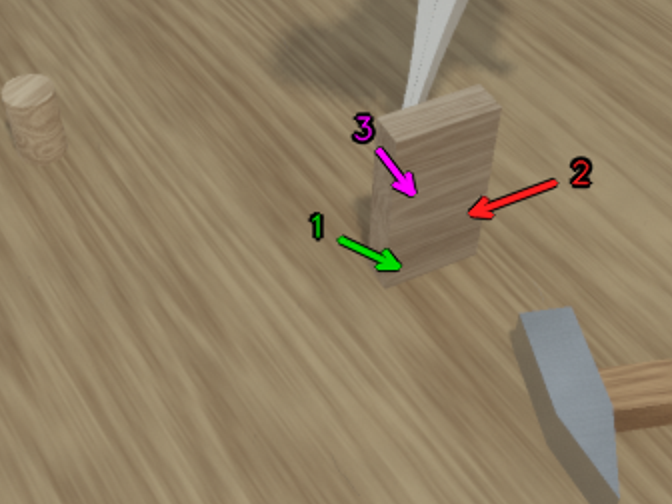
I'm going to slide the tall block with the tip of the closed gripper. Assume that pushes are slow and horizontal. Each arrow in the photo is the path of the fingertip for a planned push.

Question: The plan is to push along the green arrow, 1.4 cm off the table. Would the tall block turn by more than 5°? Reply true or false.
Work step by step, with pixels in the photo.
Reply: The push goes from [341, 239] to [396, 266].
In the photo, it goes mostly right.
The center of mass is at [430, 191]. Projected to the push's height, it's at [424, 241].
The push's line passes below the center of mass.
Pushing right, below the center of mass, turns it counterclockwise.
Answer: true
